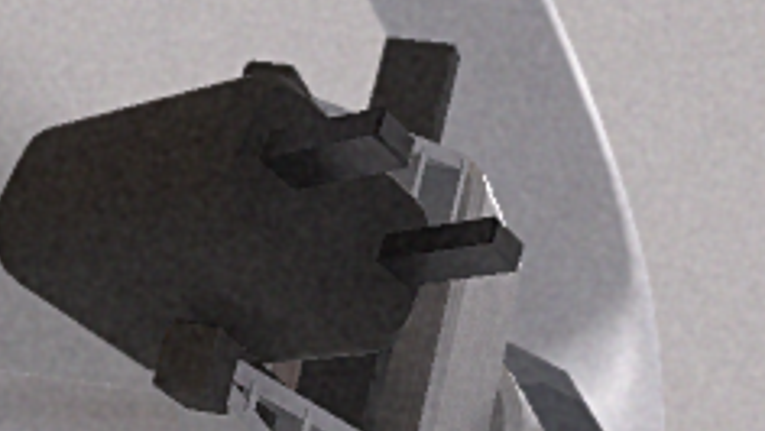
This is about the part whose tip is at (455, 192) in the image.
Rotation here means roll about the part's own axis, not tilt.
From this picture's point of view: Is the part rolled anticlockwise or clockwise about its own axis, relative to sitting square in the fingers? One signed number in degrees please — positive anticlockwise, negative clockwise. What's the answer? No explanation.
-10
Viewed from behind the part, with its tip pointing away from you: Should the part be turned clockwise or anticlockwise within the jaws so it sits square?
clockwise
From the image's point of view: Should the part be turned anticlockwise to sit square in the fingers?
yes
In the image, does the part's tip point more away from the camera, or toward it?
toward
